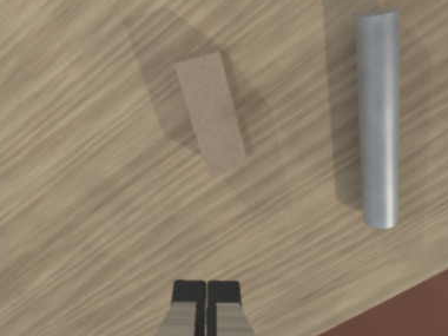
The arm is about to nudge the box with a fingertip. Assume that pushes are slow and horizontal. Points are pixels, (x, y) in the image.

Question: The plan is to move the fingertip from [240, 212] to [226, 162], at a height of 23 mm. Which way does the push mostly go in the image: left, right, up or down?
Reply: up

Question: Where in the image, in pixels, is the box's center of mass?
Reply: [213, 111]

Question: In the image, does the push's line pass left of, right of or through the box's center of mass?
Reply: Through it

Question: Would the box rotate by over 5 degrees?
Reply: No.
